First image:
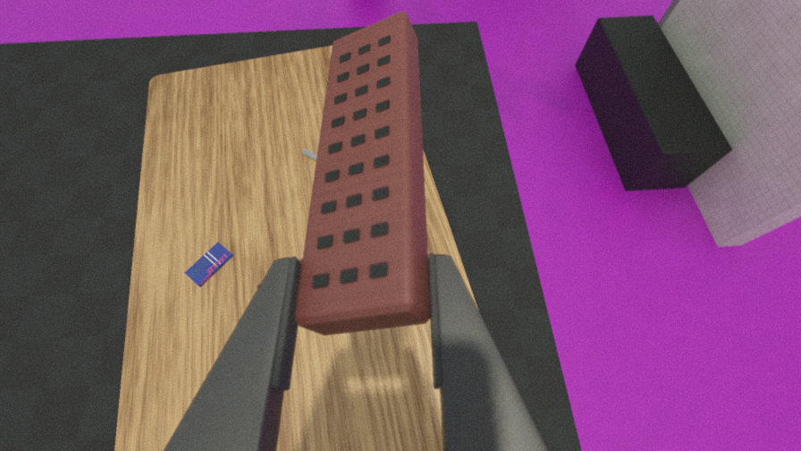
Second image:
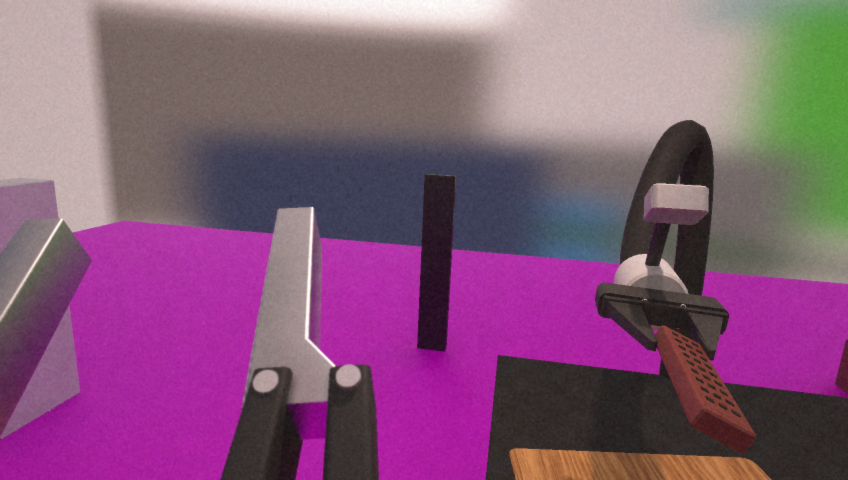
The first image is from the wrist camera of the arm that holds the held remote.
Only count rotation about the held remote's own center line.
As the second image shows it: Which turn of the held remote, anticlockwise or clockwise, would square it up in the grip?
anticlockwise

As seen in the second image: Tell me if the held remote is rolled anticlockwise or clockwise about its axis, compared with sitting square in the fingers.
clockwise

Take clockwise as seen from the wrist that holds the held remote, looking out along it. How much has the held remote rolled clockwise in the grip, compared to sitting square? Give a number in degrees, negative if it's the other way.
-21

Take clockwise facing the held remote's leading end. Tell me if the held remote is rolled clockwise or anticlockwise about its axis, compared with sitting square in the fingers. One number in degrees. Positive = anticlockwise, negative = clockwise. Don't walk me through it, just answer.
-21
